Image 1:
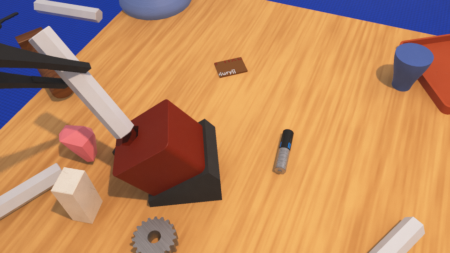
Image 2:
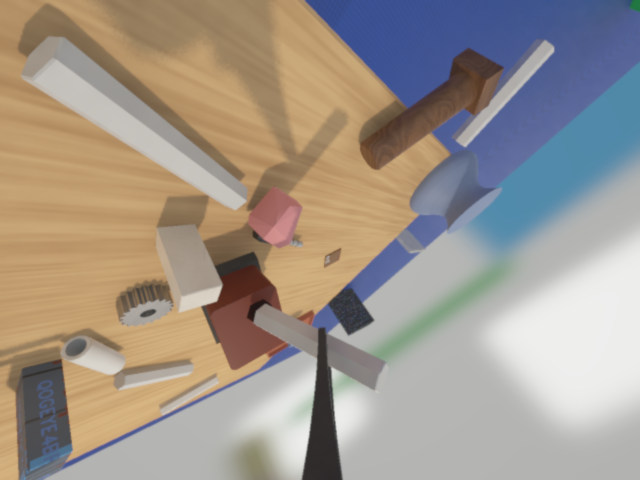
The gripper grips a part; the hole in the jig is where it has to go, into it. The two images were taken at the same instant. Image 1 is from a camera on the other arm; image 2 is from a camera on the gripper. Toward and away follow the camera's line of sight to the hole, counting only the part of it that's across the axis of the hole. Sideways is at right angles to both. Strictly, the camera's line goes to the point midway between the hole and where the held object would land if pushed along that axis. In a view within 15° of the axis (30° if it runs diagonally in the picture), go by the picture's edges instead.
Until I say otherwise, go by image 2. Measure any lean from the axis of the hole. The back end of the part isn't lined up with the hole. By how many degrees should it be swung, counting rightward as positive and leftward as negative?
-19°
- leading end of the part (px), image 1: [125, 132]
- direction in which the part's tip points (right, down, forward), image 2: [-0.81, -0.20, 0.55]
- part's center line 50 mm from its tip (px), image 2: [317, 344]
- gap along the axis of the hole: 0.0052 m
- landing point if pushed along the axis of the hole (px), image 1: [130, 135]
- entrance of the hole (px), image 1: [130, 135]
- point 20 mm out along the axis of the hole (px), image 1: [110, 123]
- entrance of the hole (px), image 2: [259, 311]
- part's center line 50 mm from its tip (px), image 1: [81, 82]
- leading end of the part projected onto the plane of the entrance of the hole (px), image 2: [259, 311]
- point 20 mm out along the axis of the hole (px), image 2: [270, 326]
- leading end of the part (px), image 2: [262, 315]
